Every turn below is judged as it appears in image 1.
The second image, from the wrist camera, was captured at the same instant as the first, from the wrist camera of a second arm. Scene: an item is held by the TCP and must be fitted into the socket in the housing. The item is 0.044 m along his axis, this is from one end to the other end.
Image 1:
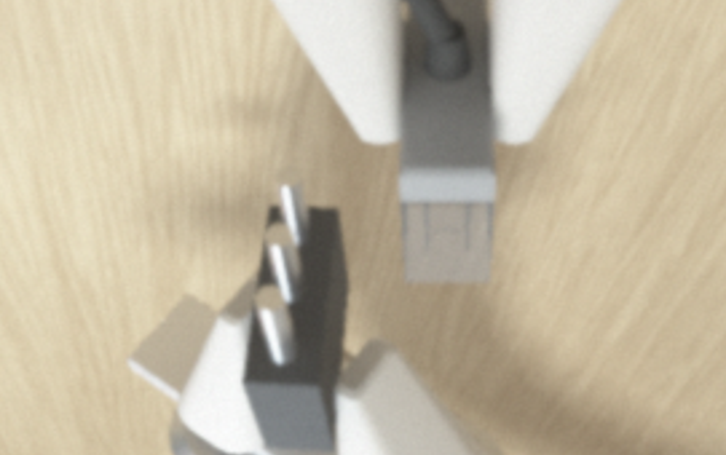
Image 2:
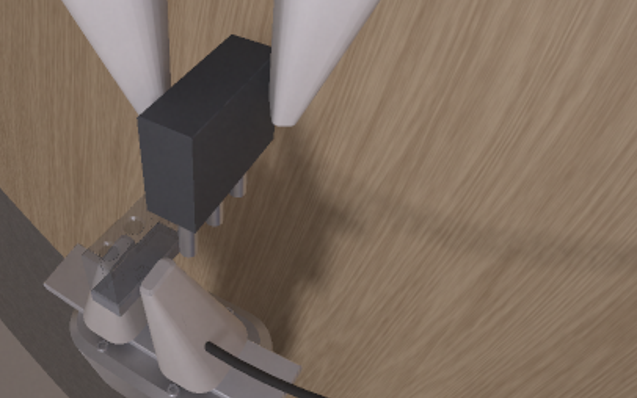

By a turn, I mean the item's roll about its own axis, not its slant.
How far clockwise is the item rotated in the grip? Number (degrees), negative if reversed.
-30.9
